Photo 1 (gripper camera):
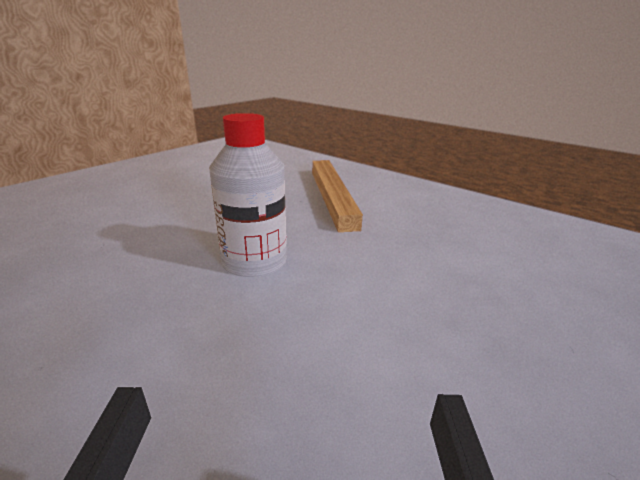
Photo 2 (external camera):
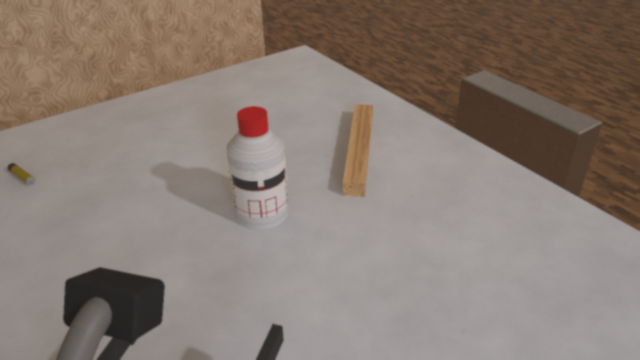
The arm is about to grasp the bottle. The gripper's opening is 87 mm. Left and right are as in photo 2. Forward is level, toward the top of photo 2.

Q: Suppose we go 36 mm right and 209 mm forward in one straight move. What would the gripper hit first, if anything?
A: The bottle
